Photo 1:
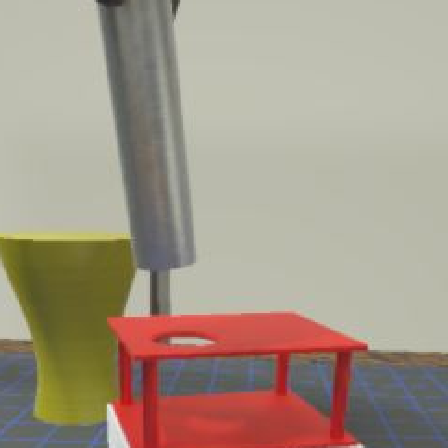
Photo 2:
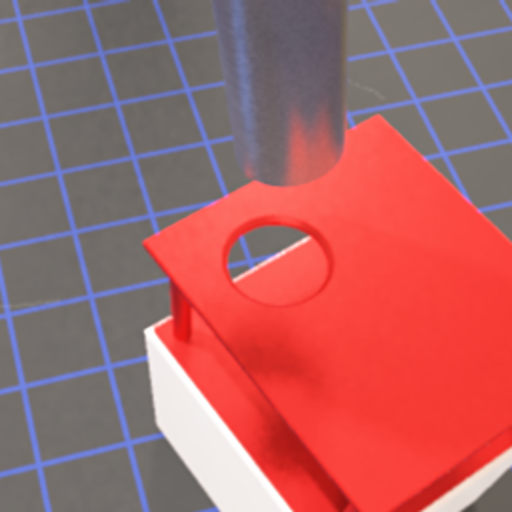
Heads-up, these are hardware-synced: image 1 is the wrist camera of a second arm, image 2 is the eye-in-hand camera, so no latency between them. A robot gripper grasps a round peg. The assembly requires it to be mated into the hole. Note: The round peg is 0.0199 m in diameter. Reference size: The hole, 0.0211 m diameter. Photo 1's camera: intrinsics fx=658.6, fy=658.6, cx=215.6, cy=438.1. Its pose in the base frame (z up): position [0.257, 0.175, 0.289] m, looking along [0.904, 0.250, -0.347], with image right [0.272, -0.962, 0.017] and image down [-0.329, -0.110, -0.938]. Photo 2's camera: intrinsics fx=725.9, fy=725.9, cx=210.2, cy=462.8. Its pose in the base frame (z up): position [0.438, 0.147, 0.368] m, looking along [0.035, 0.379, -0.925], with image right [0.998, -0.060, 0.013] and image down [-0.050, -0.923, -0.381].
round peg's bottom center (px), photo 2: [290, 147]
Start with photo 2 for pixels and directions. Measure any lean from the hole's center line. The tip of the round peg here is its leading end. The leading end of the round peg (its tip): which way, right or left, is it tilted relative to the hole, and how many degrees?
Right, 10°
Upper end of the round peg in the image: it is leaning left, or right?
left
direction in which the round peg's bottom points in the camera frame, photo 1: [0.09, 0.87, 0.48]
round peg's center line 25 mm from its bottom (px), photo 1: [155, 178]
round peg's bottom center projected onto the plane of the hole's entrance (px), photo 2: [277, 234]
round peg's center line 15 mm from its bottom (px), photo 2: [285, 71]
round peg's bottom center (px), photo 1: [165, 262]
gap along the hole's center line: 2.36 cm
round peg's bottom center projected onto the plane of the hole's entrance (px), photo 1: [166, 336]
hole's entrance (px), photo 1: [184, 338]
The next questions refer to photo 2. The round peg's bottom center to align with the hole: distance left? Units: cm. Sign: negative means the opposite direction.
-0.08
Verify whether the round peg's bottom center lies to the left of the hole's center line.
yes
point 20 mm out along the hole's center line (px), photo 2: [288, 189]
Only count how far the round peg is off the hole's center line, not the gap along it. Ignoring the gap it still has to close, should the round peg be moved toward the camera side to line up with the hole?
Yes
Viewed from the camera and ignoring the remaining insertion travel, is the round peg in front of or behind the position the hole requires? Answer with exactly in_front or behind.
behind
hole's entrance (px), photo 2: [278, 259]
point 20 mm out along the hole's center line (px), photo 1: [184, 275]
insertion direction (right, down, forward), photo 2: [-0.01, 0.38, 0.92]
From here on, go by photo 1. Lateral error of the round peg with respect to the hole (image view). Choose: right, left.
Left
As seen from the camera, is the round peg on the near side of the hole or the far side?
far
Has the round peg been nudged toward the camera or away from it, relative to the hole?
Away from it
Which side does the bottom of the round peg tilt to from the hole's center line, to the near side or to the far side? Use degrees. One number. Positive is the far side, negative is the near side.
8
